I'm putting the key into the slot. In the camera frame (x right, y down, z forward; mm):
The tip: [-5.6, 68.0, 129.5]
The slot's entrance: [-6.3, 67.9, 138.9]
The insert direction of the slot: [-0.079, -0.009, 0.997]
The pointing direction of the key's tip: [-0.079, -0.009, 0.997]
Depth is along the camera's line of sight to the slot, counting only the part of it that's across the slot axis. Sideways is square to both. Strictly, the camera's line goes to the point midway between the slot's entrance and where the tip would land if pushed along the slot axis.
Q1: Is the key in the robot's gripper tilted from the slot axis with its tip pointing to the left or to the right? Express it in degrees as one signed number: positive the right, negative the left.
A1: 0
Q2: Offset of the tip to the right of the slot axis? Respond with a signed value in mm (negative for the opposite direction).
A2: 0.0
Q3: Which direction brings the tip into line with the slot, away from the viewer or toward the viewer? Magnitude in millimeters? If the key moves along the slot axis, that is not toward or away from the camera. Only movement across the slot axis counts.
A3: 0.0 mm
